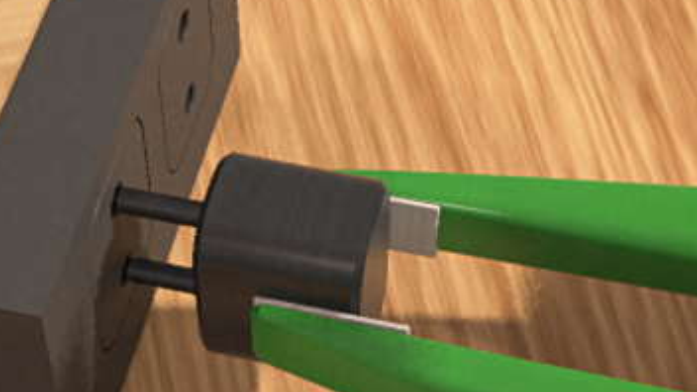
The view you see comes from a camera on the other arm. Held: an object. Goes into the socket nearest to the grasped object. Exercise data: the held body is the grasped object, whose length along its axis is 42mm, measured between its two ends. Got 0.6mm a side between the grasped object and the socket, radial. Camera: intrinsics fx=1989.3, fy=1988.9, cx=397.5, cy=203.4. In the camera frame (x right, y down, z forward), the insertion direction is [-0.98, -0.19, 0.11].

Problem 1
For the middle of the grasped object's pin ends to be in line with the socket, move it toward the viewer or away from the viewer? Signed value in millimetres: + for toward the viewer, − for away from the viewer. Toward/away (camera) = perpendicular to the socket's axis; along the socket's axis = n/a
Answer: -0.4

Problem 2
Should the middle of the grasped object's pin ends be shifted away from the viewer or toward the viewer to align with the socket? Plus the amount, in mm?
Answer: away, 0.4 mm

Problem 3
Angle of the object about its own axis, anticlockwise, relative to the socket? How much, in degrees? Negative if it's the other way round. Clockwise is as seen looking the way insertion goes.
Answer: 0

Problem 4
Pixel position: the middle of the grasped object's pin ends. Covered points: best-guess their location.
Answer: (123, 234)

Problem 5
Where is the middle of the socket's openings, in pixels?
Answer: (122, 236)

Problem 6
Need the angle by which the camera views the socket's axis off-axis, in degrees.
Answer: 76°

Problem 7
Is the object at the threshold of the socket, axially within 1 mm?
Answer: yes

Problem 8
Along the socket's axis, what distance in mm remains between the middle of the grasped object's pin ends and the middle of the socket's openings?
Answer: 0.2 mm

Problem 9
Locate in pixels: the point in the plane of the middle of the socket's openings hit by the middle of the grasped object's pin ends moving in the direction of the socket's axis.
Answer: (121, 234)

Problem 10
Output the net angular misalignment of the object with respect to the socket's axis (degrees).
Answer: 0°
